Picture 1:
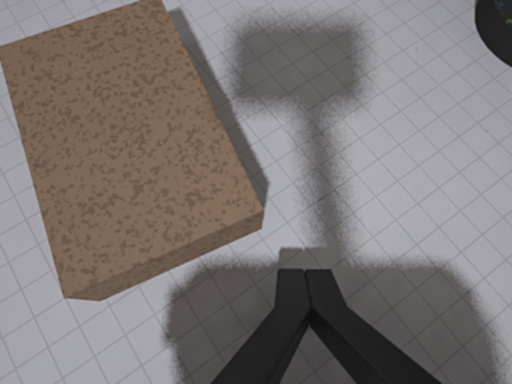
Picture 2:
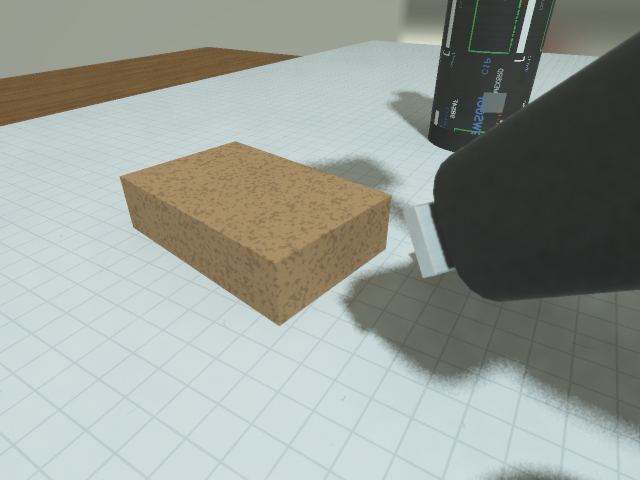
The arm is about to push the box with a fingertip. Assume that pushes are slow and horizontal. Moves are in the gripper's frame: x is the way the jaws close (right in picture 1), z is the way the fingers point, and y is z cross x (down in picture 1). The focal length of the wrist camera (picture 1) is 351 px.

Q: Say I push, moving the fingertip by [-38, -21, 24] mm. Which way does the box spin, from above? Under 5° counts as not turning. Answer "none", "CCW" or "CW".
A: none
